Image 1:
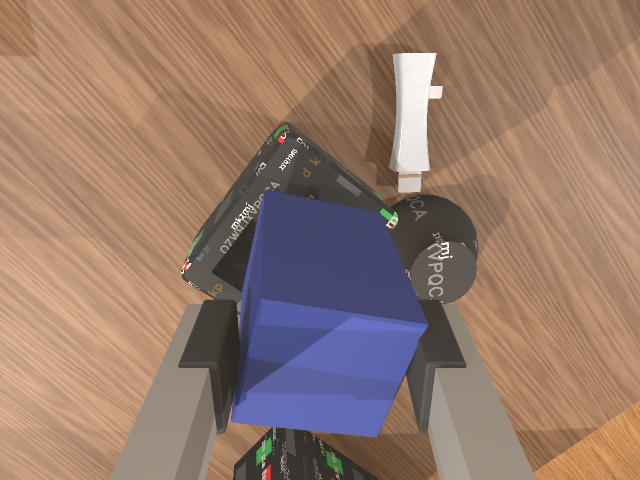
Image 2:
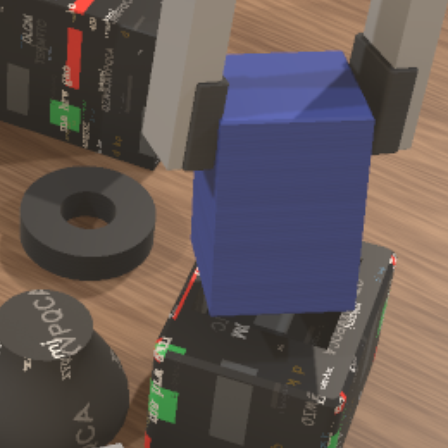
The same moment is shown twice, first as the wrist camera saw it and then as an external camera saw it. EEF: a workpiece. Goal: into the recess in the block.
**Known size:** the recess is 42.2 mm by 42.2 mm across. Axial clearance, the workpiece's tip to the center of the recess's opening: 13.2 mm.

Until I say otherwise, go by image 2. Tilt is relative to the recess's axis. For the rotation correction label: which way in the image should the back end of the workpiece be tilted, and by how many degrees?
Right, 4.1°
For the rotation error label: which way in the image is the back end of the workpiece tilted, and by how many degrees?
Left, 4.1°
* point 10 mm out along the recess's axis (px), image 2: [281, 259]
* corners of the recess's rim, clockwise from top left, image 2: [231, 221], [362, 258], [327, 349], [189, 309]
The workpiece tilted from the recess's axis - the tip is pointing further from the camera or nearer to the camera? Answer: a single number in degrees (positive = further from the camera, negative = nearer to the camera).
-10.5
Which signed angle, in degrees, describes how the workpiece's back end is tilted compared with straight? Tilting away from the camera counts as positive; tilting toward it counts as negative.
+10.5°
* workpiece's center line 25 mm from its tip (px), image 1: [314, 291]
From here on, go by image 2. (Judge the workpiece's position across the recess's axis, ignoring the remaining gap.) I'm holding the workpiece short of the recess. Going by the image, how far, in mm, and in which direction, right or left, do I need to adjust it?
2.6 mm, right
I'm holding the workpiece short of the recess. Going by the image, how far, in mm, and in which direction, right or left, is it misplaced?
2.6 mm, left
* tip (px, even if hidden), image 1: [309, 250]
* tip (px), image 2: [270, 276]
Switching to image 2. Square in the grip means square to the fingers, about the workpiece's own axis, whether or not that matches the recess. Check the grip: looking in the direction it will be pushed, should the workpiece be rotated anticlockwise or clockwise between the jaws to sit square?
It should be rotated anticlockwise between the jaws.
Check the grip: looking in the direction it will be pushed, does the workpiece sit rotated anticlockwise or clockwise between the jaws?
It sits rotated clockwise between the jaws.
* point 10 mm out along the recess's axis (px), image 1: [288, 270]
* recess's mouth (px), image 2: [277, 283]
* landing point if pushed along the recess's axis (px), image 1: [306, 239]
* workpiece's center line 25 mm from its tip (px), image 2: [275, 202]
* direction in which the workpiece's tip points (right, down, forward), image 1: [-0.09, -0.50, 0.86]
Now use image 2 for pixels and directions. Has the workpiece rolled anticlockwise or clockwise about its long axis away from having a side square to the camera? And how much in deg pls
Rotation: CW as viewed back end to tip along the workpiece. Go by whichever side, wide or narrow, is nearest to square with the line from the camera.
12.0 deg anticlockwise
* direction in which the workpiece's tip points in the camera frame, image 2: [0.00, 0.85, 0.53]
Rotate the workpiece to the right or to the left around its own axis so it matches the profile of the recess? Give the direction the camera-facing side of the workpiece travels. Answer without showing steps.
left
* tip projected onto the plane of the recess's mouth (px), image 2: [264, 307]
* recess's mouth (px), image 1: [286, 261]
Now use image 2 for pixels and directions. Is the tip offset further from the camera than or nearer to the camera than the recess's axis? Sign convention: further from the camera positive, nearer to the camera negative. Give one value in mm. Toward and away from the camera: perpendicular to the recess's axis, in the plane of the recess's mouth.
-11.3
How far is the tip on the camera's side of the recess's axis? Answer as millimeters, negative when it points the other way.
11.3
